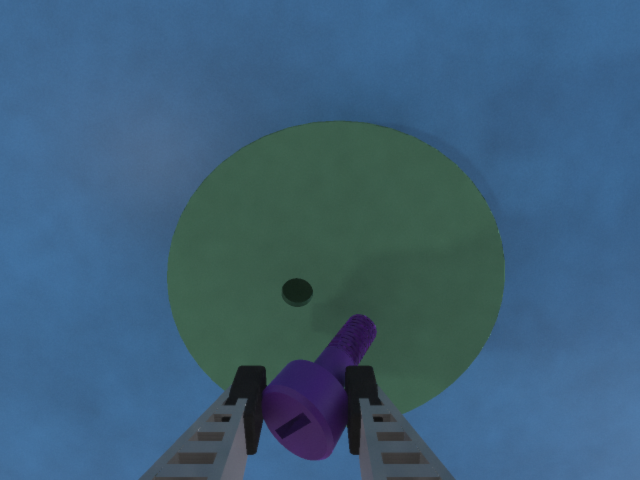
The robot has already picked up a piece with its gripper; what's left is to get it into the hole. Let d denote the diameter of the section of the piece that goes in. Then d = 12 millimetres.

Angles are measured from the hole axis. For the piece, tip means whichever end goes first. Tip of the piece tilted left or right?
Right
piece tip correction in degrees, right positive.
-30
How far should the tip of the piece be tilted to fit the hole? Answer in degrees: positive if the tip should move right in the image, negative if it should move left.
-30°
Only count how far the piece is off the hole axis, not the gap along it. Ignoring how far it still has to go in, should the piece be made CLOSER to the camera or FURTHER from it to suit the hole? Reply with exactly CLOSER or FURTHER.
CLOSER
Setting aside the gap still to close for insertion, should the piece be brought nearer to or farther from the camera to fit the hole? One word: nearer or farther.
nearer
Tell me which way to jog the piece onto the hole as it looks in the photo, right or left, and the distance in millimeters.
Left, 24.6 millimeters
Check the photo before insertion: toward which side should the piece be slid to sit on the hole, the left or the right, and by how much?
The left, 24.6 mm
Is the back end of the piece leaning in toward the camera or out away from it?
away
